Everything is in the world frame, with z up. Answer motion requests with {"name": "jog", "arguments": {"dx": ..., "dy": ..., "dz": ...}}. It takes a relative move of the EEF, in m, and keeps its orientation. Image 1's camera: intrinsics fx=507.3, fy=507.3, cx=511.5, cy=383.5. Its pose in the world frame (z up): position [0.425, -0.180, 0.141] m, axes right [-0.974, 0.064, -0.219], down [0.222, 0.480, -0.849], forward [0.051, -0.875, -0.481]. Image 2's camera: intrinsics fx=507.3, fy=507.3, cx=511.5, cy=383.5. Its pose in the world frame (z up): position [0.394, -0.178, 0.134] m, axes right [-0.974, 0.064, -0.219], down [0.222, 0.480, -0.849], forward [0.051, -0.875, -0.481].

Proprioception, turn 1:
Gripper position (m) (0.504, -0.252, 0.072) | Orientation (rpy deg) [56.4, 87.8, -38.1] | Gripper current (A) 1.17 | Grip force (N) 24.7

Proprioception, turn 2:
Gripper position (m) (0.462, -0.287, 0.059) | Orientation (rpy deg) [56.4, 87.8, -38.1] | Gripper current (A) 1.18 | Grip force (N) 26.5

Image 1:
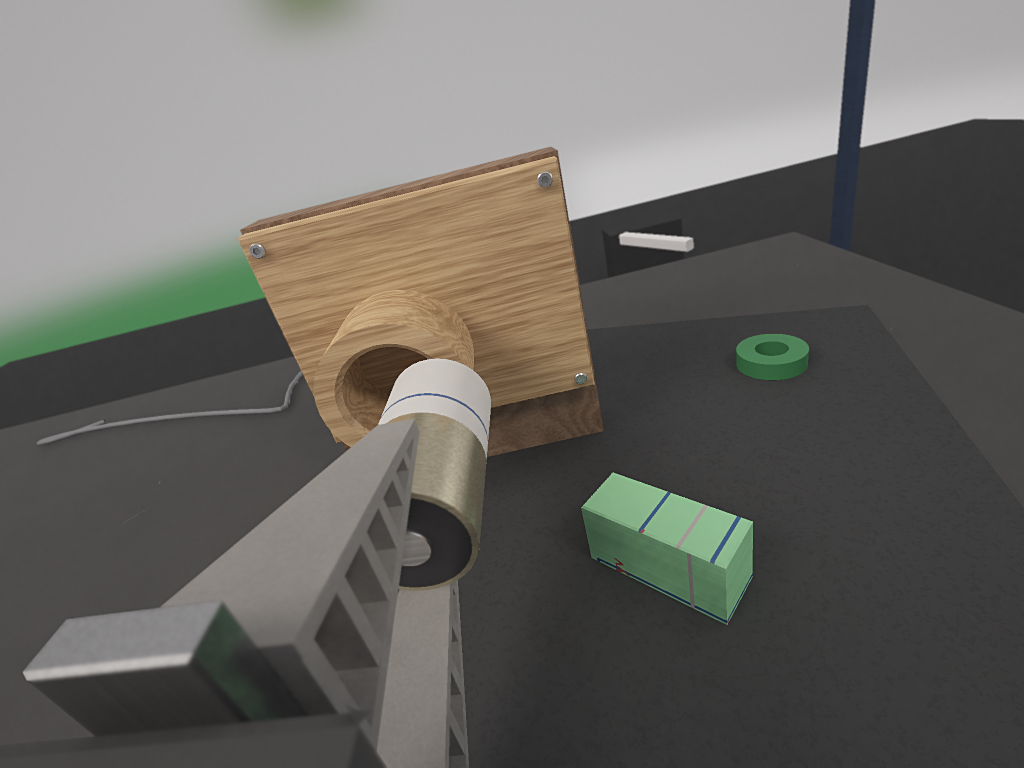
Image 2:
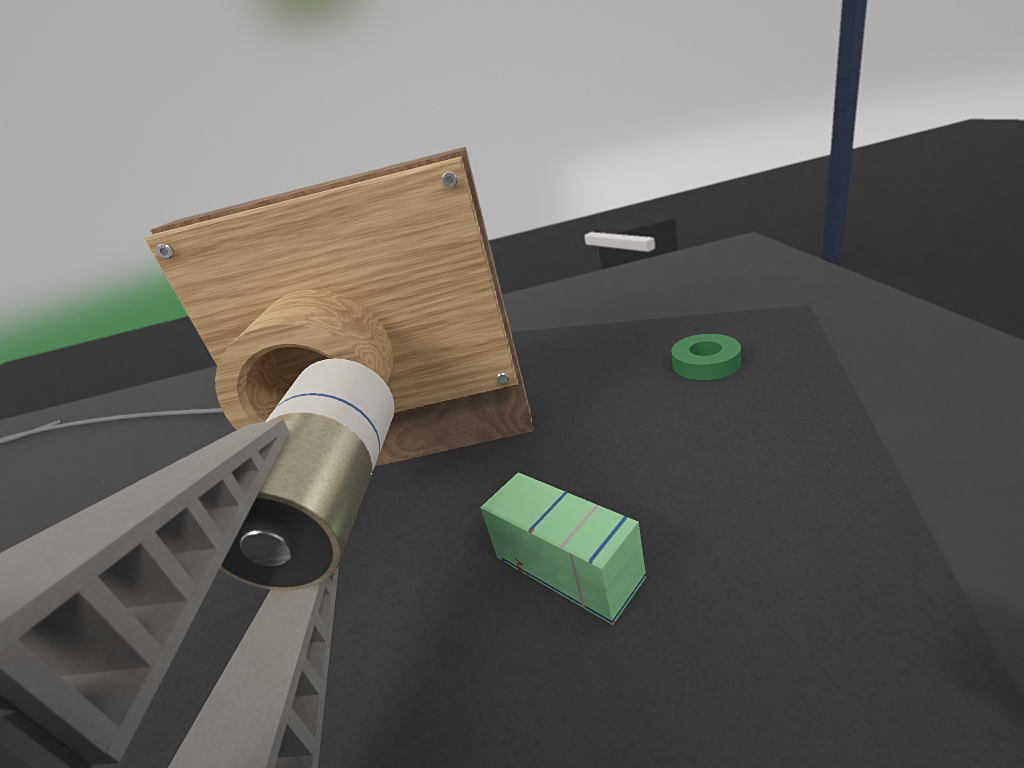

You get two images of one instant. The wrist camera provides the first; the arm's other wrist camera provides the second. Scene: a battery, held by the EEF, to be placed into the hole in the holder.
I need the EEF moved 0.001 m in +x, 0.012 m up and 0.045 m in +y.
{"name": "jog", "arguments": {"dx": 0.001, "dy": 0.045, "dz": 0.012}}
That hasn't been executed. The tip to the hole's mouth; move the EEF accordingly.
{"name": "jog", "arguments": {"dx": 0.015, "dy": -0.003, "dz": 0.004}}
